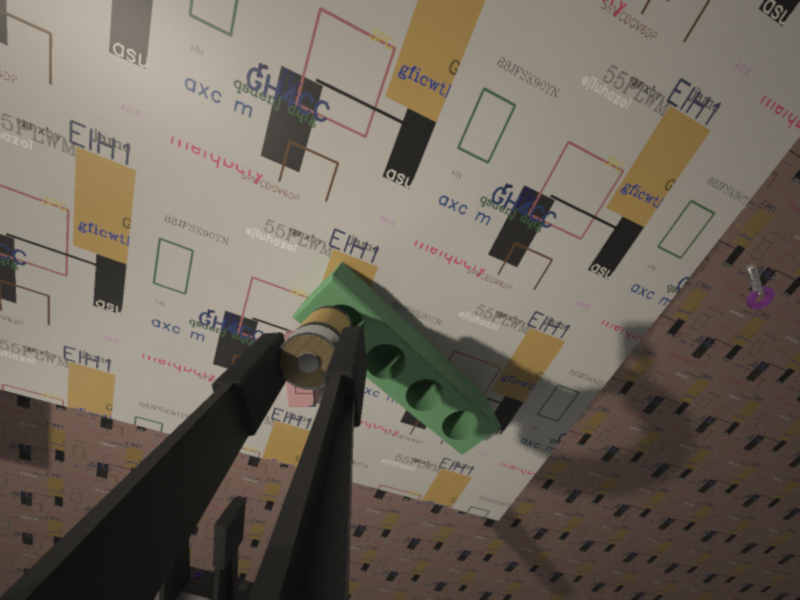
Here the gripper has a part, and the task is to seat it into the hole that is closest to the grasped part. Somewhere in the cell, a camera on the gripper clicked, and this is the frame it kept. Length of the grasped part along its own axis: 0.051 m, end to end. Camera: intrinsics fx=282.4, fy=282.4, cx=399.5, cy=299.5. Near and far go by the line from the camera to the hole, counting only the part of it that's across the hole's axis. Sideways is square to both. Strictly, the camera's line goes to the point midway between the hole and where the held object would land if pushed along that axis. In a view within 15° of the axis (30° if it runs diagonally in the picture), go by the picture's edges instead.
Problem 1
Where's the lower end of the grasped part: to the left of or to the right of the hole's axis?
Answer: left

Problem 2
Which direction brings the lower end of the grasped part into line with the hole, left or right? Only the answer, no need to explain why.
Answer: right

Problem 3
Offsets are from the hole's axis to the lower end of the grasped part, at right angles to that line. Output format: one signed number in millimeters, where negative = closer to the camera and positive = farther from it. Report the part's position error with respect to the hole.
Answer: -1

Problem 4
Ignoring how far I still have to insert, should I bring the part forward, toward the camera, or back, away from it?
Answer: I should bring it back.

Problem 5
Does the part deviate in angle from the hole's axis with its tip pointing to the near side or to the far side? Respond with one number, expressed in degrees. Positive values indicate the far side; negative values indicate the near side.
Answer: 9

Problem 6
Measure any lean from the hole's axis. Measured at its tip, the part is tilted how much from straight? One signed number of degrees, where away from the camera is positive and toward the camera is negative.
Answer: +9°

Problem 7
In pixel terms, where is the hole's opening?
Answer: [342, 324]

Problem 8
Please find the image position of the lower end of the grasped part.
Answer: [329, 326]

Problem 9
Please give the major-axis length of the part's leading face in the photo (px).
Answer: 45 px

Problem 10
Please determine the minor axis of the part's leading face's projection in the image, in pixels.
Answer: 42 px

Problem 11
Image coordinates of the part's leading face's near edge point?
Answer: [338, 307]

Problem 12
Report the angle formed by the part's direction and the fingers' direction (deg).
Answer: 6°

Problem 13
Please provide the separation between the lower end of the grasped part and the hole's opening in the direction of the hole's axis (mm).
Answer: 10 mm

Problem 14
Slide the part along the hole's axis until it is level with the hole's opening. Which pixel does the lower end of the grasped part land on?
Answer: [333, 319]

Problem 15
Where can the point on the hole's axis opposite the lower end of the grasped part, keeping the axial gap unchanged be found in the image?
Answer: [339, 332]
